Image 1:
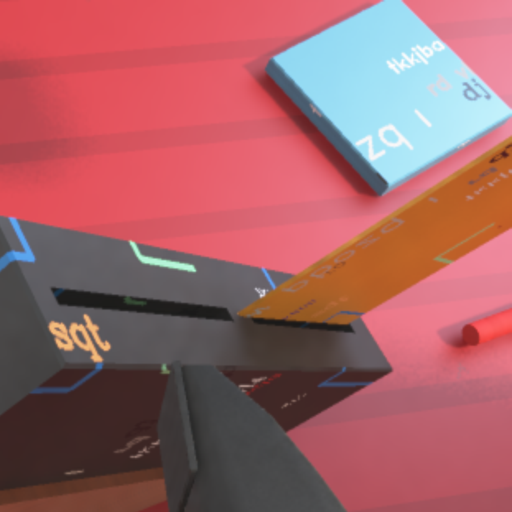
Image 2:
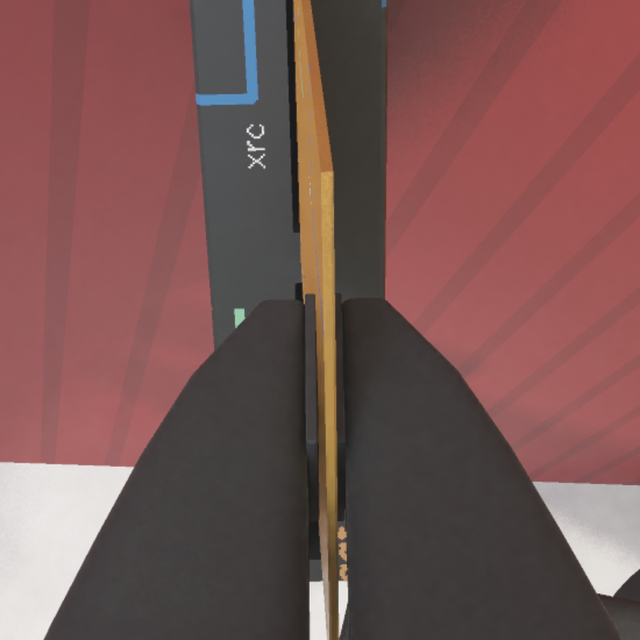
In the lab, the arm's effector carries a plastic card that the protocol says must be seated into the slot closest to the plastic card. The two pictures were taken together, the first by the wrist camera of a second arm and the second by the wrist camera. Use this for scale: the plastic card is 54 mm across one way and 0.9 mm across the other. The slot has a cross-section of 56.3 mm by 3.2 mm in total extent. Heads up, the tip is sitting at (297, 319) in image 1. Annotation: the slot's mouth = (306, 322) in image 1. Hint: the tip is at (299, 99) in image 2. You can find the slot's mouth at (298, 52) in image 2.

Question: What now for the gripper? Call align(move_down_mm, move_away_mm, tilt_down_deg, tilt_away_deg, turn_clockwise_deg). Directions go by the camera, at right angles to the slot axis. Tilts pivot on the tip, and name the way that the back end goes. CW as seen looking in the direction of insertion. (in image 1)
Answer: align(1.8, 6.5, -2, 2, 0)
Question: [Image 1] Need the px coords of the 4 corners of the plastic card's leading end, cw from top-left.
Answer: (240, 313), (341, 321), (343, 324), (242, 317)
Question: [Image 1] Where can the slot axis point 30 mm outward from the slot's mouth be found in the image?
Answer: (429, 242)
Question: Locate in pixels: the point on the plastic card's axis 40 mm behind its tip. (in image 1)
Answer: (473, 211)
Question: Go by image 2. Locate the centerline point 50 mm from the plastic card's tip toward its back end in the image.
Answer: (313, 265)
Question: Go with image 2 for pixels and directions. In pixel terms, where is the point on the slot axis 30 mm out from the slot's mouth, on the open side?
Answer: (296, 129)
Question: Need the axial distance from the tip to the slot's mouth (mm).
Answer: 0.7 mm
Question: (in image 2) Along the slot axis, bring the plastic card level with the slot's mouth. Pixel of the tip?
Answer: (299, 97)
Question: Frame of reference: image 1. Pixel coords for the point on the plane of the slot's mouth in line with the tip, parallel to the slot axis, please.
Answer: (294, 321)
